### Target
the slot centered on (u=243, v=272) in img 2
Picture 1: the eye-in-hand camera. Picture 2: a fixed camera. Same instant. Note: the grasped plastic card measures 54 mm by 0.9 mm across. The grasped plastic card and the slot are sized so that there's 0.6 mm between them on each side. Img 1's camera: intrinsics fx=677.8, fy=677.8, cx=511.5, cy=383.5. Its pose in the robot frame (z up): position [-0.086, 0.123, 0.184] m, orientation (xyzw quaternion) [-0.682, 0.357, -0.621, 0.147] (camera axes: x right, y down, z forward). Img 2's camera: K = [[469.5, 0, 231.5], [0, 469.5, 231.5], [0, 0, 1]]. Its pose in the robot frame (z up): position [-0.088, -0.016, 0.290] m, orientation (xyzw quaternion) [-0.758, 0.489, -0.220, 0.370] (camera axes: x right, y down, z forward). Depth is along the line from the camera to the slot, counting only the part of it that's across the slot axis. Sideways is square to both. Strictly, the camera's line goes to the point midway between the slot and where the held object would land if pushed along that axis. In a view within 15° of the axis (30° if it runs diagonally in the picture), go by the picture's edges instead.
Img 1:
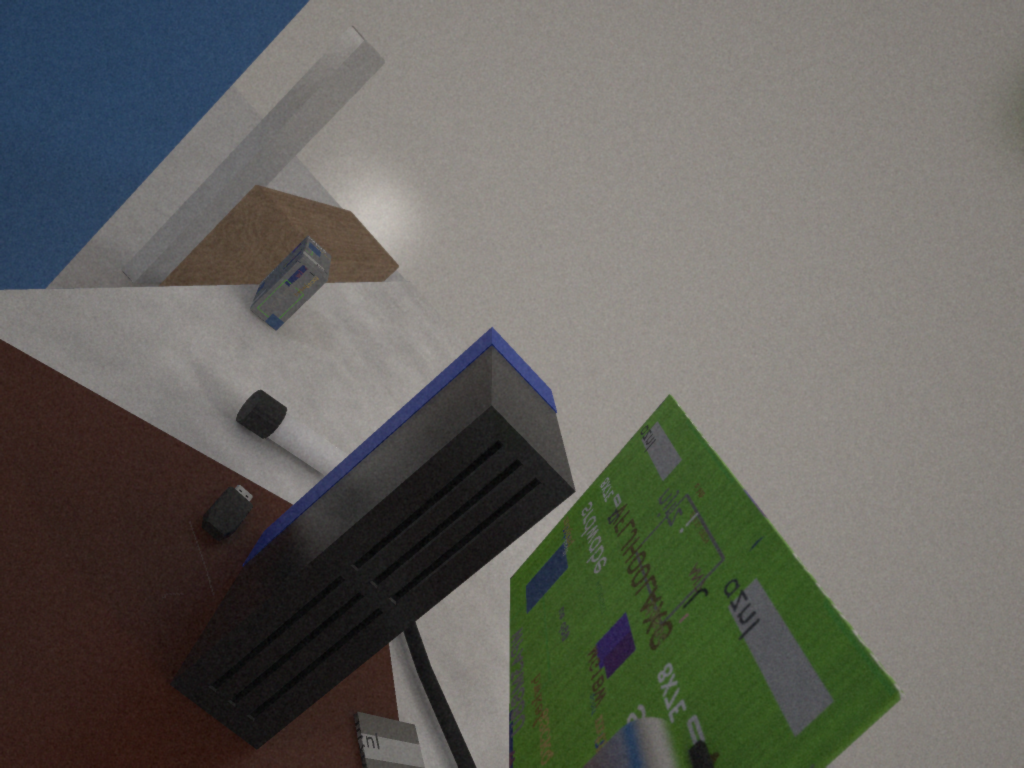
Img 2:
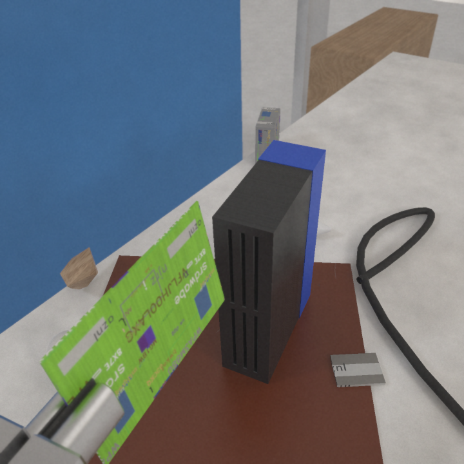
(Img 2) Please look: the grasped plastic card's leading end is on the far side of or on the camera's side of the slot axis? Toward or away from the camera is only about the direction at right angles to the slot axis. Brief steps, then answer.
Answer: Img 2: tip at (211, 253), slot at (243, 272)
Img 1: tip at (587, 490), slot at (444, 525)
Let g be the gap along the axis, d the offset away from img 2's camera, and s the offset to the right in img 2
s ≈ -17.8 mm
In img 2 it looks 0.4 mm out along the axis: 0.76 g + 0.65 d + 0.03 s = 0.4
In img 1 it looks 29.3 mm across the axis (right is positive): -0.91 d + 0.41 s = 29.3
Solving: g = 35.6 mm, d = -40.2 mm
=> Camera's side
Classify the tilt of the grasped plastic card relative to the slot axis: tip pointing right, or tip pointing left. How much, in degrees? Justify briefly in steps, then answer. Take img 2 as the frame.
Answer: Tip at (211, 253)
50 mm back along its center line: (144, 336)
If it were straight, that would be at (148, 338)
The difference has a component of 5.1 px left
At about 2.76 px/mm, that's 5.1 / 2.76 = 1.8 mm
Its back end leans asin(1.8 / 50) = 2° that way, so its tip points right
=> Right, 2°
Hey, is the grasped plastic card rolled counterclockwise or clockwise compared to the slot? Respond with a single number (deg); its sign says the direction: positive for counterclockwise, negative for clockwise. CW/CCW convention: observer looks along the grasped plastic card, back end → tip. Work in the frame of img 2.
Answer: +11
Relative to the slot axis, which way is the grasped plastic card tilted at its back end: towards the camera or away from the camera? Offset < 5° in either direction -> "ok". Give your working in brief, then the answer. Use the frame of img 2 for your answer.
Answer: If it were straight, the grasped plastic card would be seen about 49° from end-on
It's seen about 51° from end-on
Its back end leans 51 - 49 = 2° away from the camera, so its tip points towards the camera
=> ok
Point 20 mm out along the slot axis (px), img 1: (439, 565)
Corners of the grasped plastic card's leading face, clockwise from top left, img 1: (664, 398), (668, 401), (516, 575), (513, 573)
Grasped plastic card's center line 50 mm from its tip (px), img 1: (625, 639)
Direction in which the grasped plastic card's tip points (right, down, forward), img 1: [0.00, -0.28, 0.96]
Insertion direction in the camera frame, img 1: [-0.03, -0.30, 0.95]
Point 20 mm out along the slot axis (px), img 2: (227, 297)
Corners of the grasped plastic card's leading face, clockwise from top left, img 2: (197, 203), (199, 203), (224, 297), (222, 296)
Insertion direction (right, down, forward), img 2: [0.42, -0.58, 0.70]
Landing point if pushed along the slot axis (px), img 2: (245, 208)
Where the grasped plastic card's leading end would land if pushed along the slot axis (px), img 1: (569, 429)
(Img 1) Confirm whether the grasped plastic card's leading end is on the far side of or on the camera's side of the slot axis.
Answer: Camera's side
